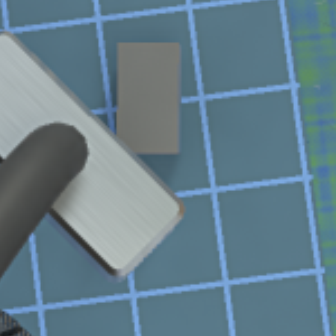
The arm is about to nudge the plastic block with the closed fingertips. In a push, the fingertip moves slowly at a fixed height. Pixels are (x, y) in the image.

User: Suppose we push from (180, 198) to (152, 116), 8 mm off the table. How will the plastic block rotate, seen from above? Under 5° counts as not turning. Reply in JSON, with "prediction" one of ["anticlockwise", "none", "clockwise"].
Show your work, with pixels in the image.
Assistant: In the image, it goes mostly up.
The center of mass is at (149, 99).
The push's line passes through the center of mass.
Pushing up, through the center of mass, slides it with almost no turn.
Answer: {"prediction": "none"}
